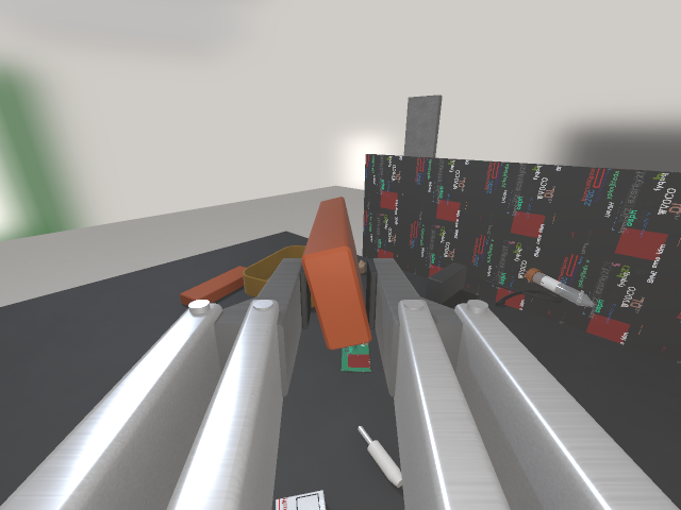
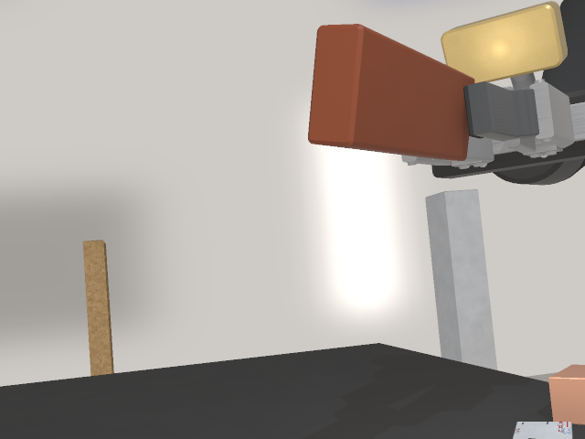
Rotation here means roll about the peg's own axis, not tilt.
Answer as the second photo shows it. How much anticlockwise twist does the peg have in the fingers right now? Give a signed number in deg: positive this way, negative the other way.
-14

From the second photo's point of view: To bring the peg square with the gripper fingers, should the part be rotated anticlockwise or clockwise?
anticlockwise

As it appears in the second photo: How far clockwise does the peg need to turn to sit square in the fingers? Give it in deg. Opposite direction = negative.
-14
